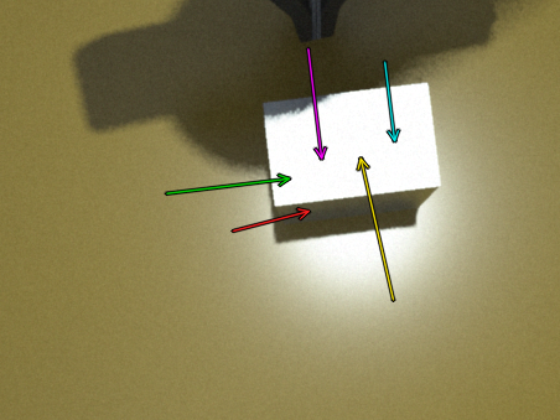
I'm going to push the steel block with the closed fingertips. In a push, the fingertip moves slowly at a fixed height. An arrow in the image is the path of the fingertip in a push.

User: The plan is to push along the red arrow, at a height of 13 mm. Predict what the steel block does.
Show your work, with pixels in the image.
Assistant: The push goes from (232, 231) to (308, 211).
In the image, it goes mostly right.
The center of mass is at (348, 160). Projected to the push's height, it's at (348, 165).
The push's line passes below the center of mass.
Pushing right, below the center of mass, turns it counterclockwise.
Answer: It slides, and turns counterclockwise by about 10° (seen from above).
